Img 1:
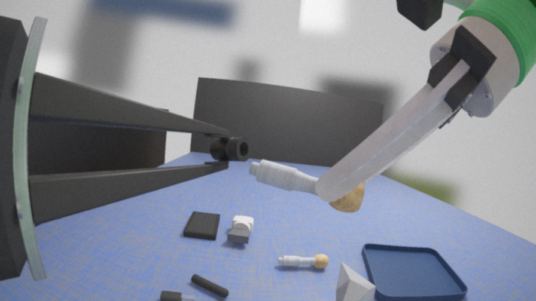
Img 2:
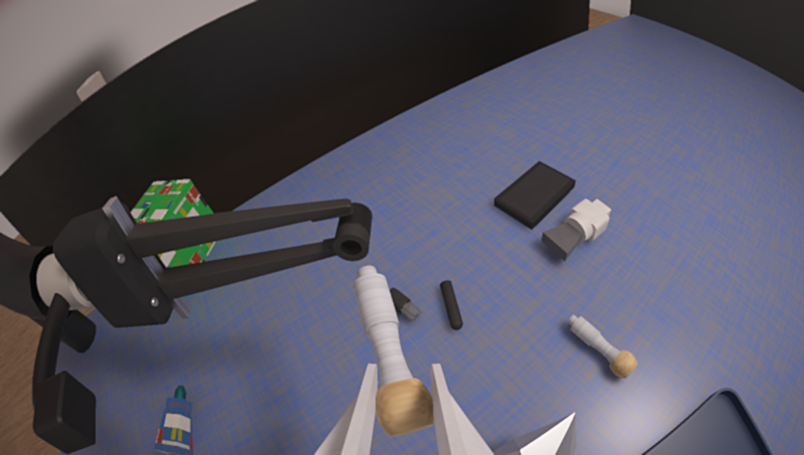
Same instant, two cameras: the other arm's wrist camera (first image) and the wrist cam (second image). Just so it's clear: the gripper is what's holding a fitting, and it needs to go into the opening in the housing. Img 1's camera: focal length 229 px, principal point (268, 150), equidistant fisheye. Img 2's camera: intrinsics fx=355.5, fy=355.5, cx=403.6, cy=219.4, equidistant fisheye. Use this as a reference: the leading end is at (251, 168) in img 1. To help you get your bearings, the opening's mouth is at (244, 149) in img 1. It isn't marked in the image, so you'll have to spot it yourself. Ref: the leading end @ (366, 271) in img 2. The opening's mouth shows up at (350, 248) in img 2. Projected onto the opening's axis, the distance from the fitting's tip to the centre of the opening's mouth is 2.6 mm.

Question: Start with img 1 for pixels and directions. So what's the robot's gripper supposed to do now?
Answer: Tilt the fitting's back end 14° toward the top of the picture and 15° nearer to the camera, pivoting on its leading end. Shift the fitting 11.8 mm toward the top of the picture and 4.9 mm nearer to the camera. Then slide it straight in.
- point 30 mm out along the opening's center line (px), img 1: (286, 149)
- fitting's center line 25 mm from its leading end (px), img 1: (288, 178)
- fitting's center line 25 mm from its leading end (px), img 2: (379, 321)
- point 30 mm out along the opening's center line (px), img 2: (342, 303)
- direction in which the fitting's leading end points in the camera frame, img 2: [-0.27, -0.74, 0.61]
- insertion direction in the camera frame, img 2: [0.00, -0.62, 0.79]
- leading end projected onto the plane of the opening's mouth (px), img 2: (366, 266)
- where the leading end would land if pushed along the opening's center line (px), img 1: (248, 167)
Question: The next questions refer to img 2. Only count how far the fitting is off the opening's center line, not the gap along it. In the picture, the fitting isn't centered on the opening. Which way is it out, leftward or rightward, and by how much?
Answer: Rightward, 8.0 mm
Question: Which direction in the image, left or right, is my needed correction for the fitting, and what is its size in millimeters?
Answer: Left, 8.0 mm
